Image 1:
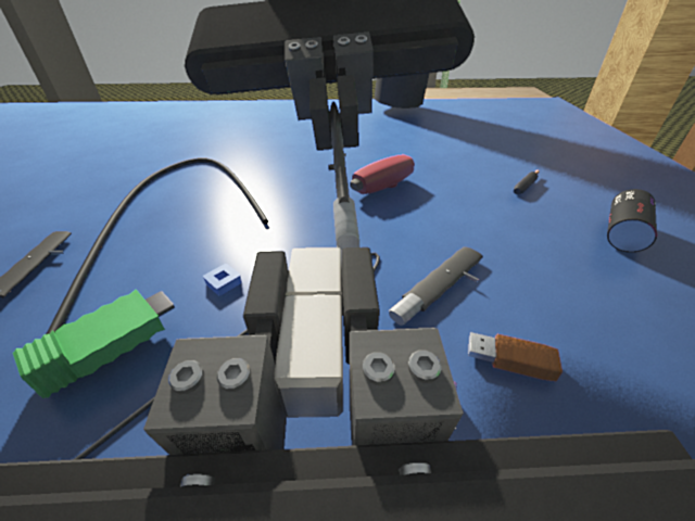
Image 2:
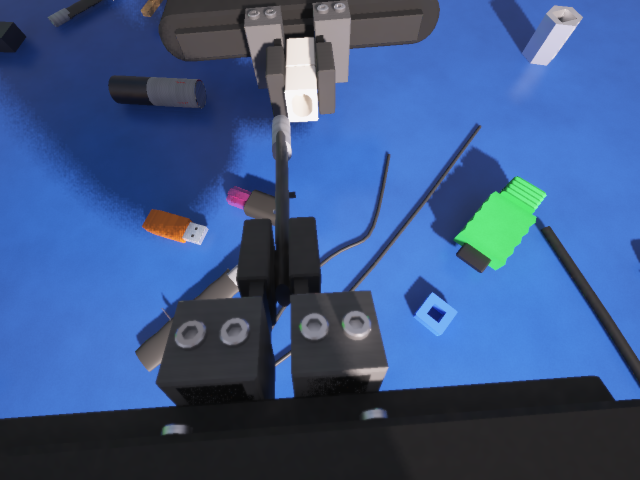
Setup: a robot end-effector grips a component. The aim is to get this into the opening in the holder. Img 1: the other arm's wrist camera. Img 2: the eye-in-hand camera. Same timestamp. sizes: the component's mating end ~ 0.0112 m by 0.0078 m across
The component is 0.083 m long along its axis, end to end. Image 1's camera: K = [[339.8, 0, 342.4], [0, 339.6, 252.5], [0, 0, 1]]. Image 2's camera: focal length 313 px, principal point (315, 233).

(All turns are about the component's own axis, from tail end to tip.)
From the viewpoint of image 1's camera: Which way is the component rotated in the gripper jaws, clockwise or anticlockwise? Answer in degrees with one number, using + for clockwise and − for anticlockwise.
0

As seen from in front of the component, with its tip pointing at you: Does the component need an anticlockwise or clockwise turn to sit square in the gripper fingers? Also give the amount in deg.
0°
